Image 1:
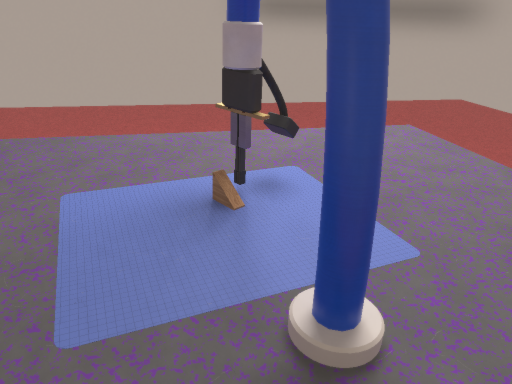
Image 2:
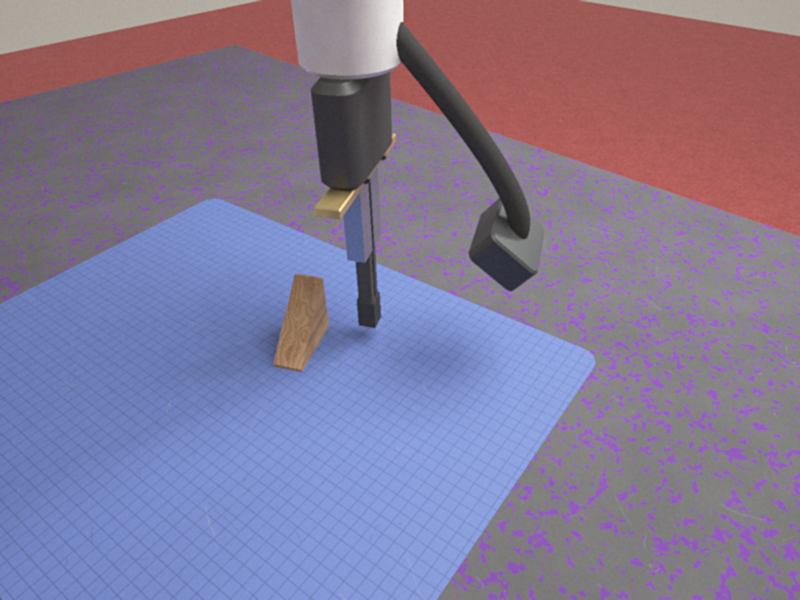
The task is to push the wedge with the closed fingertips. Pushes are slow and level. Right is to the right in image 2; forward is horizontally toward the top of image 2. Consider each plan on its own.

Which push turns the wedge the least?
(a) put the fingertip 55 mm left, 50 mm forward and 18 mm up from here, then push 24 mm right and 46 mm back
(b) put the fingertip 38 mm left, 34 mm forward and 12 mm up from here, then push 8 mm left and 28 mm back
(b)

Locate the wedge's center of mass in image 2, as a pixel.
[304, 322]

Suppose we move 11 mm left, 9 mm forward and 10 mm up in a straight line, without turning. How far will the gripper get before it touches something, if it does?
All the way

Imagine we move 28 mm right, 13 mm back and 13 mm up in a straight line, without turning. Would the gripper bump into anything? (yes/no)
no

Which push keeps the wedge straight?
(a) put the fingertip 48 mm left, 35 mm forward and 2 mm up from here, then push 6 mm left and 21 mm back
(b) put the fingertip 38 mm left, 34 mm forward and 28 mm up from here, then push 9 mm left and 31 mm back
(b)

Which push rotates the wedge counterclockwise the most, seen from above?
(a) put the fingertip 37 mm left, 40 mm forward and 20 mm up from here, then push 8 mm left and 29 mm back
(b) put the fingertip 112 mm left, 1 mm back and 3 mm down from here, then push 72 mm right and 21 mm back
(b)

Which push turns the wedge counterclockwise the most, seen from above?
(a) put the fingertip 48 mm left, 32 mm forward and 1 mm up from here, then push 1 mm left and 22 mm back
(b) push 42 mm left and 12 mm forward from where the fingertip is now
(b)
